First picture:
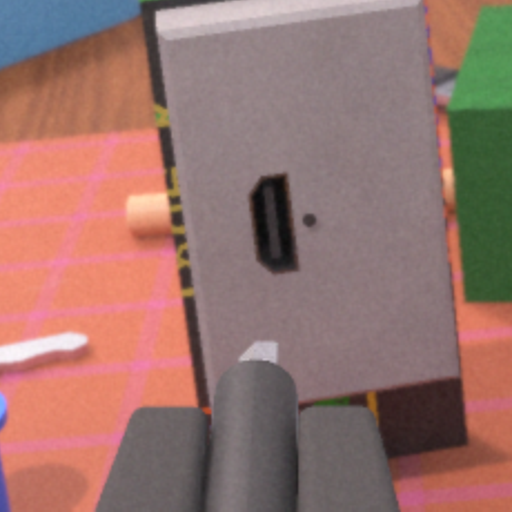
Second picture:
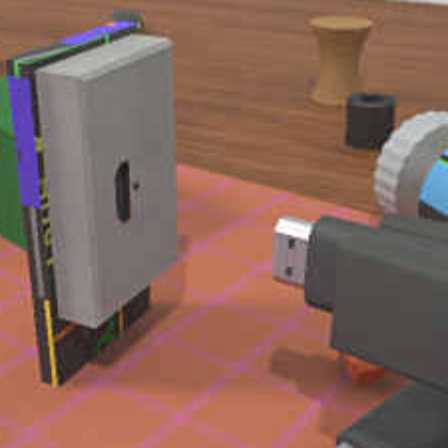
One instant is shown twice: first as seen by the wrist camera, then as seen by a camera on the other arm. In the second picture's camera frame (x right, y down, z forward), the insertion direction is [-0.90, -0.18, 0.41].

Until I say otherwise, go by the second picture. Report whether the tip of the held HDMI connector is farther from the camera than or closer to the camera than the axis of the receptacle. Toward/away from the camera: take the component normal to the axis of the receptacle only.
closer
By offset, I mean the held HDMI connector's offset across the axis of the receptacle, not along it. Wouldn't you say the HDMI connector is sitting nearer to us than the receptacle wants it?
Yes
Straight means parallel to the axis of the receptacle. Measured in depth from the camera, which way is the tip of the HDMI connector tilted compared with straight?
Away from the camera
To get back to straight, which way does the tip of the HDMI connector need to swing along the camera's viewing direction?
Toward the camera
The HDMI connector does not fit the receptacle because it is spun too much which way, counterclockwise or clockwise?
clockwise
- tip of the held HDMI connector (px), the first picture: (258, 395)
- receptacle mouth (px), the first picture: (272, 225)
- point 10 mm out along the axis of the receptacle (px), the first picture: (279, 253)
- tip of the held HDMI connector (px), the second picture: (277, 249)
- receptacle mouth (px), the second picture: (123, 193)
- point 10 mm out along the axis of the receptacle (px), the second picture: (159, 201)
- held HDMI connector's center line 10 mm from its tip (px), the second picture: (319, 261)
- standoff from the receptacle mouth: 42.4 mm
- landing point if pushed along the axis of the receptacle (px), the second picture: (109, 212)
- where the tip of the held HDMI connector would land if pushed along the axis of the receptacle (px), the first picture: (234, 246)
